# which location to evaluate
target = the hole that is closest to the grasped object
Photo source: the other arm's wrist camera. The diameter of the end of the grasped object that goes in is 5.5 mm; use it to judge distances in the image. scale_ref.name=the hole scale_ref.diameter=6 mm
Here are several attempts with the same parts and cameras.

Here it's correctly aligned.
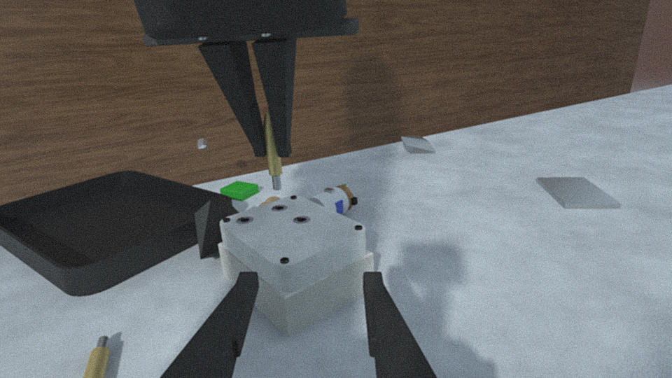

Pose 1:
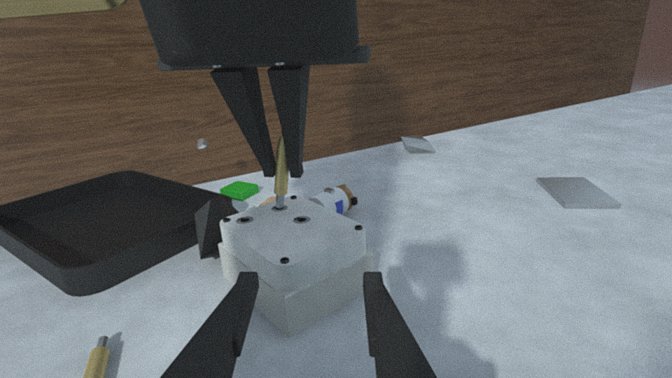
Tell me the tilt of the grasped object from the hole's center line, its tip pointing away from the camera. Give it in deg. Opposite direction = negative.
4.9
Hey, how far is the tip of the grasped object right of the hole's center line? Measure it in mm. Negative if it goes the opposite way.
0
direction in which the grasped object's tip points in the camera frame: [-0.12, 0.90, 0.41]
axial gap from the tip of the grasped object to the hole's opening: 0 mm

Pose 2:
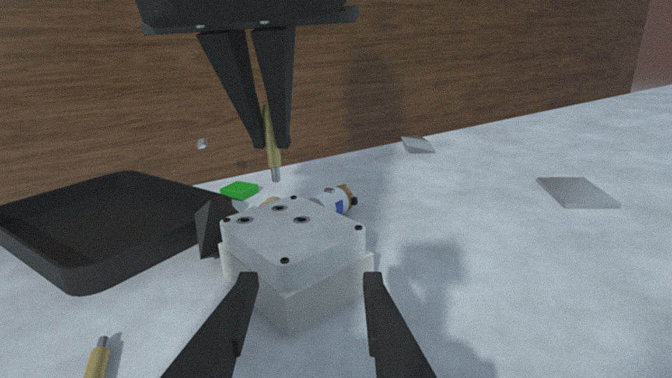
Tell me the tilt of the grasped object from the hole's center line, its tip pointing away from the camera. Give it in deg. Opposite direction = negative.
0.4
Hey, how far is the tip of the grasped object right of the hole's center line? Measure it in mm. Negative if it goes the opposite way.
0
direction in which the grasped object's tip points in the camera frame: [0.05, 0.93, 0.37]
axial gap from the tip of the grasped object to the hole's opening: 19 mm
